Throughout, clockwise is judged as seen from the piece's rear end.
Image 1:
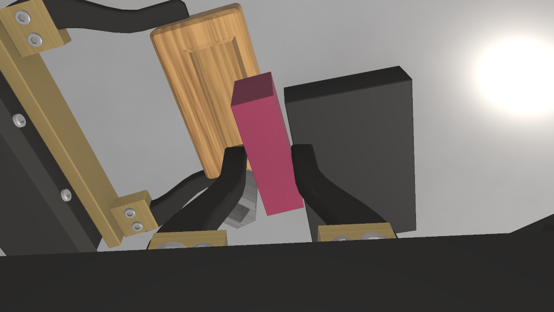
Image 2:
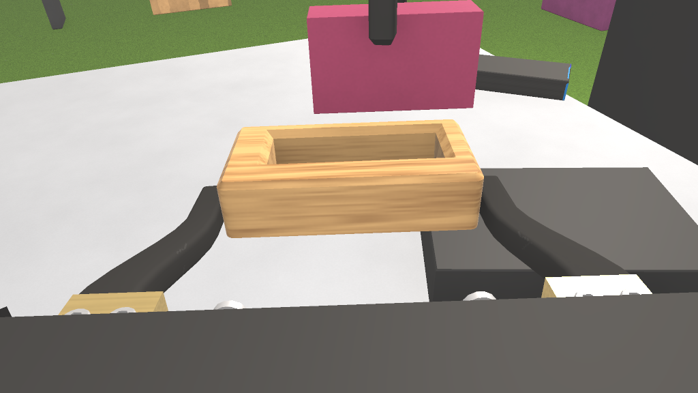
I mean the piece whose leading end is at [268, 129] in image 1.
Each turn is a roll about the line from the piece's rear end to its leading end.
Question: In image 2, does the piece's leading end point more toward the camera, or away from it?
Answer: away
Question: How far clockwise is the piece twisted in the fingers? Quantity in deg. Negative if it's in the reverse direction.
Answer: -13
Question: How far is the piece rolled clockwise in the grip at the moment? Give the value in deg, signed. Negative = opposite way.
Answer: -13
